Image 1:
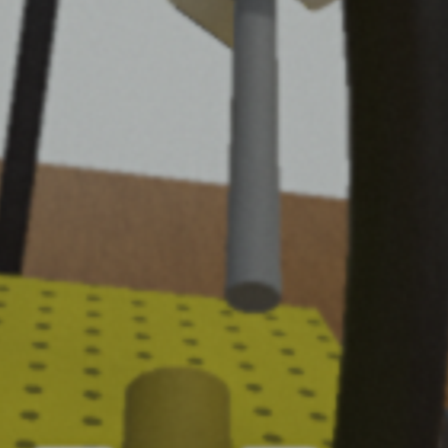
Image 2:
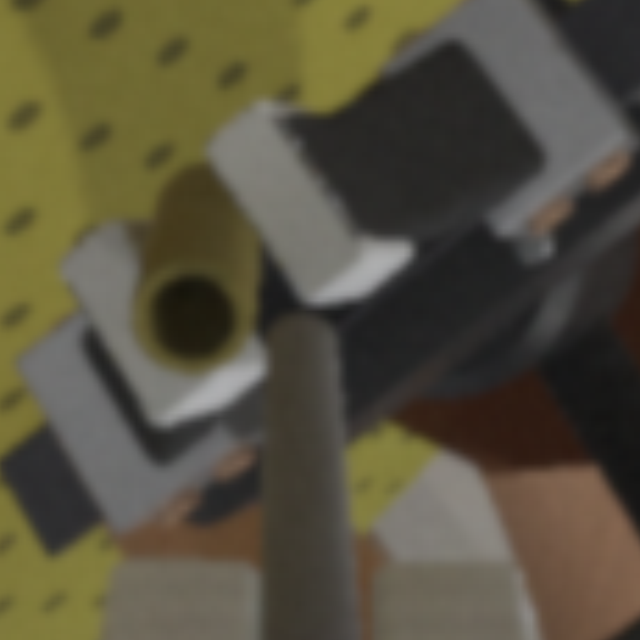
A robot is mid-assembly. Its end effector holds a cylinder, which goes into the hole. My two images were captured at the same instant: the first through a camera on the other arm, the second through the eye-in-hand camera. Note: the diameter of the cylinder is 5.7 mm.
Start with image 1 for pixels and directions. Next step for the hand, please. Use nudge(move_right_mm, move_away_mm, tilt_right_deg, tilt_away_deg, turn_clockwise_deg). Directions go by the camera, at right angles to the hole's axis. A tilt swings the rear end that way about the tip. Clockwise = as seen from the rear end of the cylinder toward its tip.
nudge(-7.7, 4.9, -3, -2, 0)
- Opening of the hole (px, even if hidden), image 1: (177, 390)
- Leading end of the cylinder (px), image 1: (252, 298)
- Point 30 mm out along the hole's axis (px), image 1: (179, 153)
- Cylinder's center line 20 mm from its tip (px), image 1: (254, 147)
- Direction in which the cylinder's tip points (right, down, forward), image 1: [-0.05, 0.65, -0.76]
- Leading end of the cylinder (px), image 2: (300, 348)
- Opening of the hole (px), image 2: (191, 318)
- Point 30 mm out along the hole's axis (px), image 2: (157, 514)
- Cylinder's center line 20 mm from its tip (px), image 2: (304, 465)
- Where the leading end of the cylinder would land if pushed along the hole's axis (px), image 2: (301, 309)
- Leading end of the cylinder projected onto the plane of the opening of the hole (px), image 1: (256, 364)
